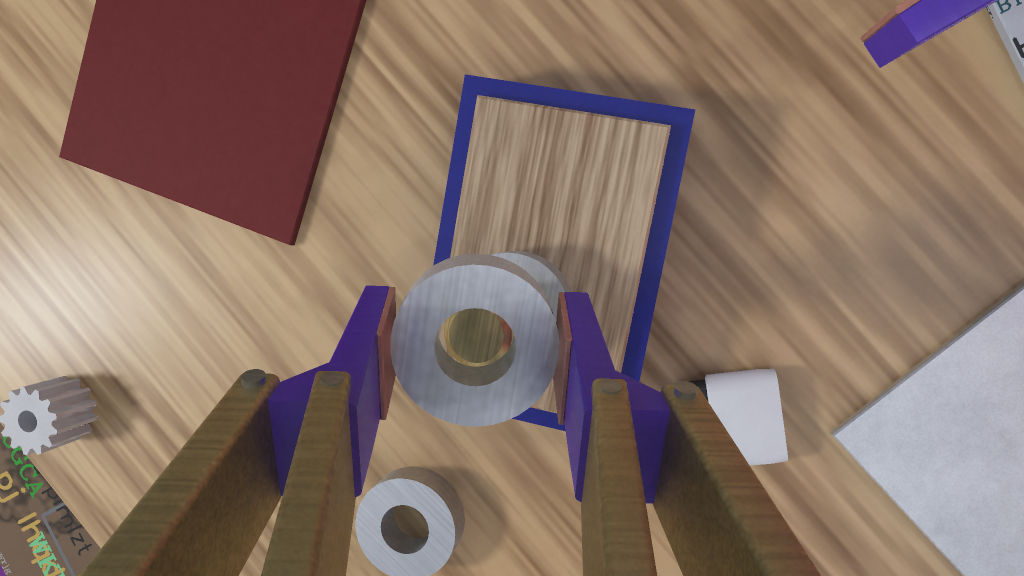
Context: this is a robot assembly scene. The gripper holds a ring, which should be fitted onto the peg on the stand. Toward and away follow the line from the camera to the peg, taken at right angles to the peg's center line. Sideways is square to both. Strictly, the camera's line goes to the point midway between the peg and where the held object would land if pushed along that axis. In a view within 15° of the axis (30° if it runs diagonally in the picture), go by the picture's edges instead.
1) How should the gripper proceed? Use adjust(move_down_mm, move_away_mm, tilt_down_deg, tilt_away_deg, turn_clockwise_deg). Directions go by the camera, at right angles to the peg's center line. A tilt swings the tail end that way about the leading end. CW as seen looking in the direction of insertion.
adjust(1.0, 2.9, -14, 7, 0)
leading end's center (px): (476, 330)
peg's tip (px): (475, 335)
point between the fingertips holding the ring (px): (476, 330)
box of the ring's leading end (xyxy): [397, 253, 554, 404]
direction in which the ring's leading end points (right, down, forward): [-0.03, -0.23, 0.97]
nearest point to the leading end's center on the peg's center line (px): (469, 339)
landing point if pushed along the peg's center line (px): (482, 326)
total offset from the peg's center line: 3.0 mm
